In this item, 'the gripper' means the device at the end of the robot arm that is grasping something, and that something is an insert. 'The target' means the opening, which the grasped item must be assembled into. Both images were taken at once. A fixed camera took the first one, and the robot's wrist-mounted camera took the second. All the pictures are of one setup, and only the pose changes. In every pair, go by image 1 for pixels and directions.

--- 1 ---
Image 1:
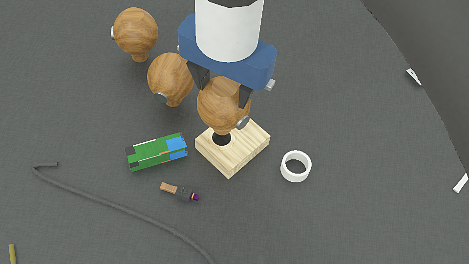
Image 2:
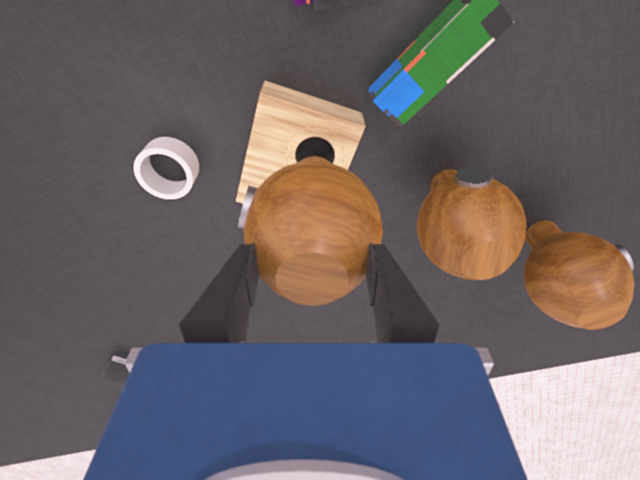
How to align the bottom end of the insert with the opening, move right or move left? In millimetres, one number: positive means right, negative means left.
0.0
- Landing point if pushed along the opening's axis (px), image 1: (221, 137)

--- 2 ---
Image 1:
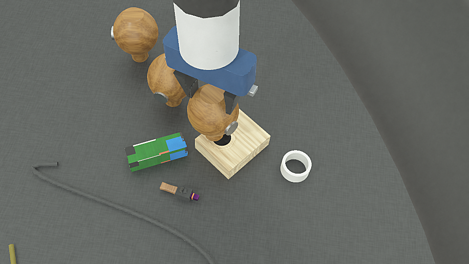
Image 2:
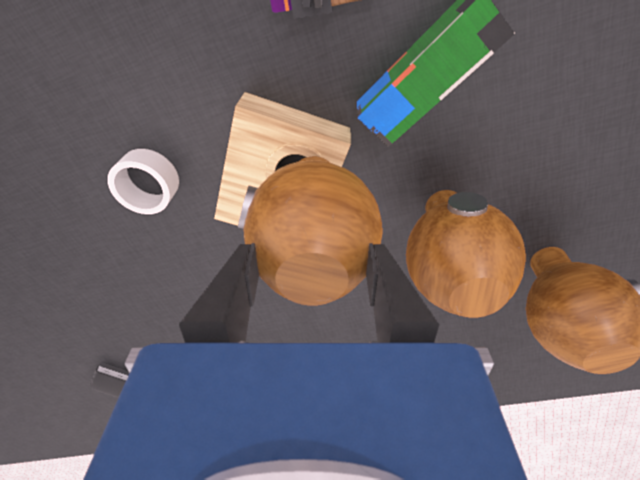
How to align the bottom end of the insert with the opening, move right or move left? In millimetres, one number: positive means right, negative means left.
+9.1
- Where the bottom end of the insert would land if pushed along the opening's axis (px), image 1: (214, 134)

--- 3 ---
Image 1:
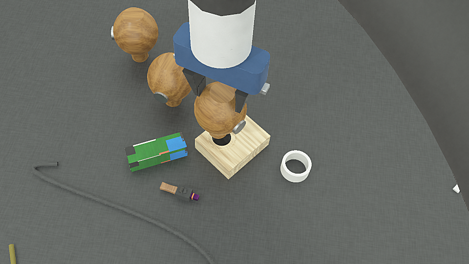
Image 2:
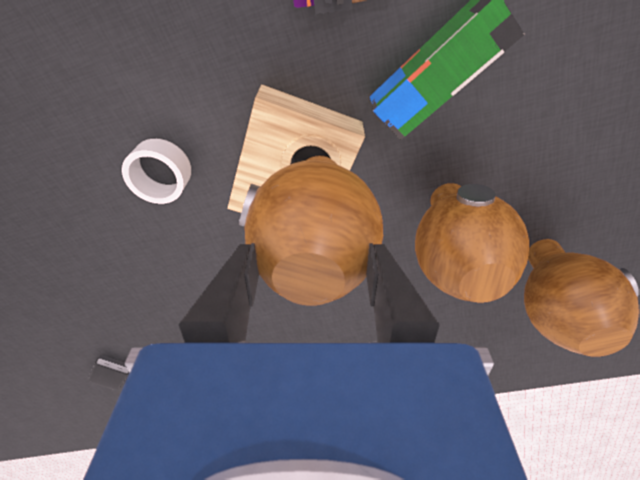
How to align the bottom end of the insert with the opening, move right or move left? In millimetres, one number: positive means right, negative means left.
+4.8
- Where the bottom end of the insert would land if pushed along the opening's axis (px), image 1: (217, 135)
